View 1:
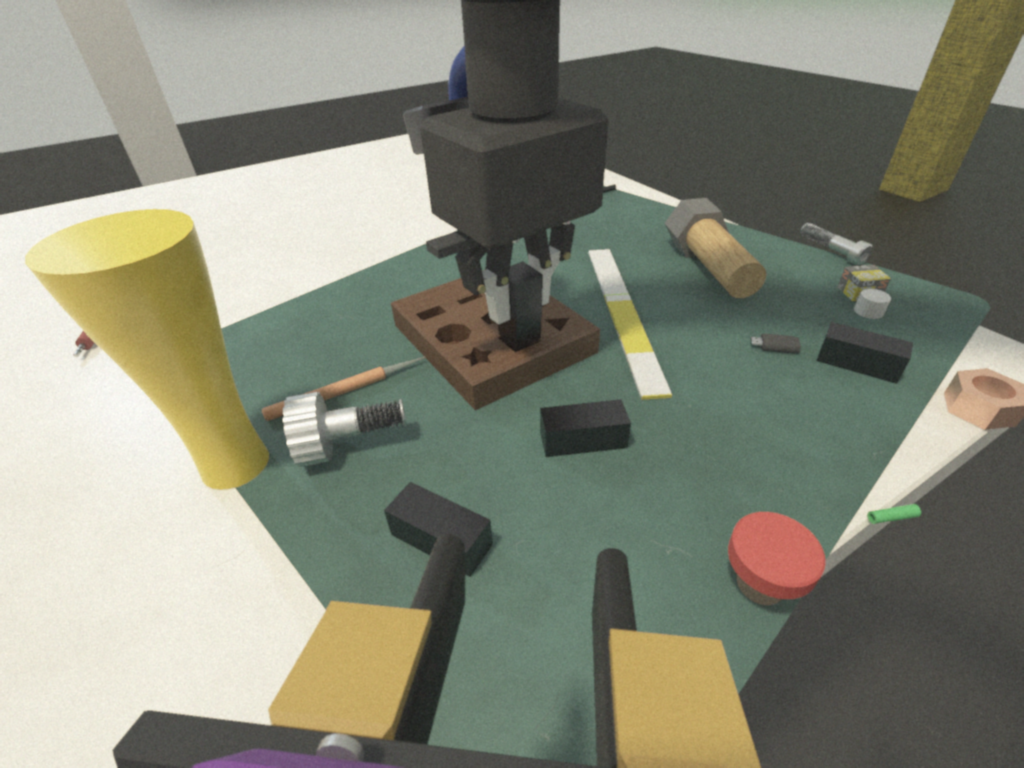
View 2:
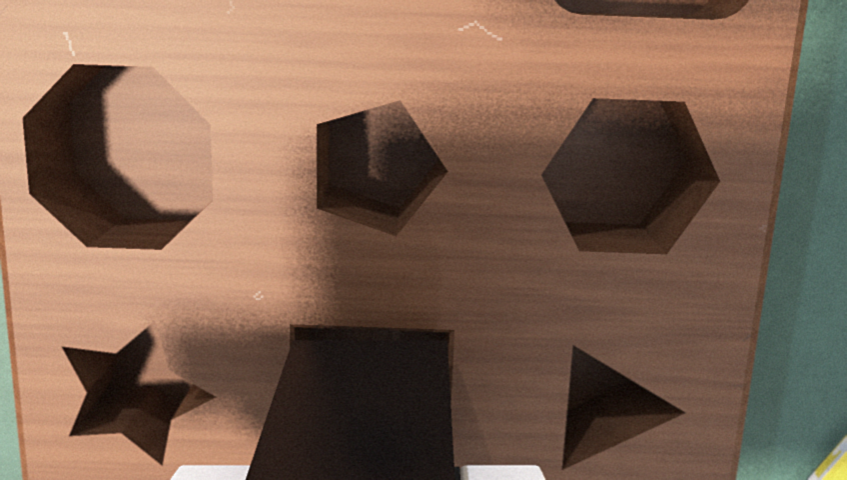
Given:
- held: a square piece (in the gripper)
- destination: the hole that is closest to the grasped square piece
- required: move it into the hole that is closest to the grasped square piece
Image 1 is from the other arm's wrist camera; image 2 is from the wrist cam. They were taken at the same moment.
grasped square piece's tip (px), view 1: [519, 336]
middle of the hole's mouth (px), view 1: [519, 339]
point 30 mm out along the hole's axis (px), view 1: [518, 298]
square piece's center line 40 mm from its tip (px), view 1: [519, 281]
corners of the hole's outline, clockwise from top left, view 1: [497, 337], [523, 326], [541, 340], [515, 352]
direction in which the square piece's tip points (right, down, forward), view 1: [0.01, 0.74, 0.67]
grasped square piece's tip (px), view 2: [371, 409]
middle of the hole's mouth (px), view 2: [370, 402]
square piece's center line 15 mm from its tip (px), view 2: [363, 476]
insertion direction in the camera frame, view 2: [0.00, -0.27, 0.96]
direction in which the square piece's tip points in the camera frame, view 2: [0.00, -0.32, 0.95]
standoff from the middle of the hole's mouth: 2 mm
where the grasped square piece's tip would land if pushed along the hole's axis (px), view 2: [372, 401]
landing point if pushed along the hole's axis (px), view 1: [519, 338]

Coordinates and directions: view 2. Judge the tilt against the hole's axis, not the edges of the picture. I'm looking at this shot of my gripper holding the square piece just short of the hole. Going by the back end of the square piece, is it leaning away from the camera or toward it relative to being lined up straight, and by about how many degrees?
Away from the camera, 2.6°

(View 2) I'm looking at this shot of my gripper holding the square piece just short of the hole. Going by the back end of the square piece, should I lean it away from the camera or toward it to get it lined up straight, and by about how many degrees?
Toward the camera, 2.6°

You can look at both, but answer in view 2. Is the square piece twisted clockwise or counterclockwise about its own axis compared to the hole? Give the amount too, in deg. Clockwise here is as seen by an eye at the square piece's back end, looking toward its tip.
counterclockwise, 2.1 degrees

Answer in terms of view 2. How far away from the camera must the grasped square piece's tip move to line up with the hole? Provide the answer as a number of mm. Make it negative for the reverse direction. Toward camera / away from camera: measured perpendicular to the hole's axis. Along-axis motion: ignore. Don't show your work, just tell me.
0

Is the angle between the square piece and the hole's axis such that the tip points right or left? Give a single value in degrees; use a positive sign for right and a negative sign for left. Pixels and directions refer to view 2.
-0.3

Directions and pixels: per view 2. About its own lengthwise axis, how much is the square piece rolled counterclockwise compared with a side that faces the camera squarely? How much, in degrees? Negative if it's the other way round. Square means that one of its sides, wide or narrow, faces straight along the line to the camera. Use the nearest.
7.1

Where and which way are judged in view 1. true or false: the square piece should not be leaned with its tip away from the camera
true

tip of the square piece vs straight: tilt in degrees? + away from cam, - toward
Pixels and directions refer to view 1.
+2.1°
